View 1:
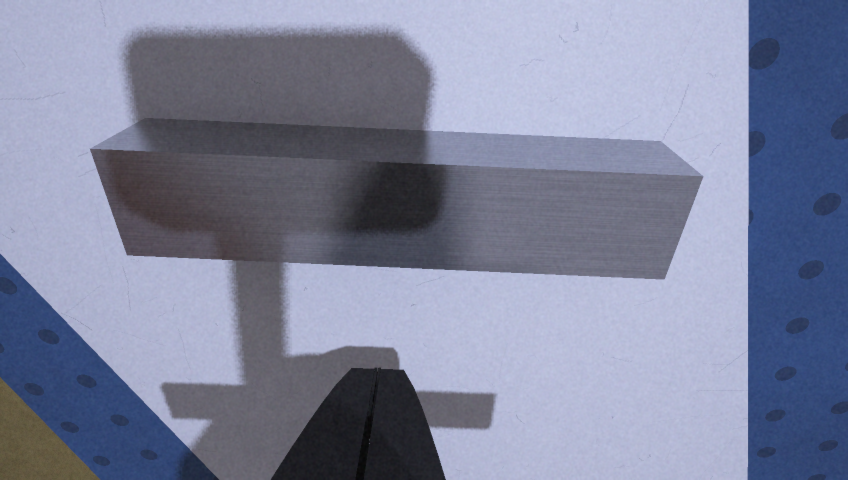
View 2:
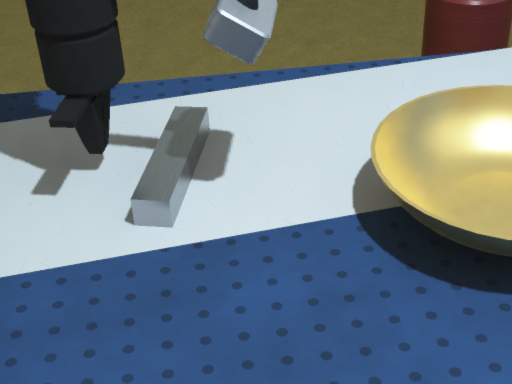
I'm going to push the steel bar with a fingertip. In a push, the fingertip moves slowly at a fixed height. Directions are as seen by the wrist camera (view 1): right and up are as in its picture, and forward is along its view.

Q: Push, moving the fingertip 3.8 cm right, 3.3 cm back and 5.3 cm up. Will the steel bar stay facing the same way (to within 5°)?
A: No.

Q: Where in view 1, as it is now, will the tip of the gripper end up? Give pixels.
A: (531, 189)

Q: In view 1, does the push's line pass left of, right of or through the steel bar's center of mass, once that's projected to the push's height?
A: Right of it

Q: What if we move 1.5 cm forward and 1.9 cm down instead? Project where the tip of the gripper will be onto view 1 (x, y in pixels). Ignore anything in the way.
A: (382, 421)

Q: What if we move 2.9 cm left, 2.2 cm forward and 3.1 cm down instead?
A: (300, 448)

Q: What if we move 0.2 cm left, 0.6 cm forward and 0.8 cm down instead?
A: (374, 399)
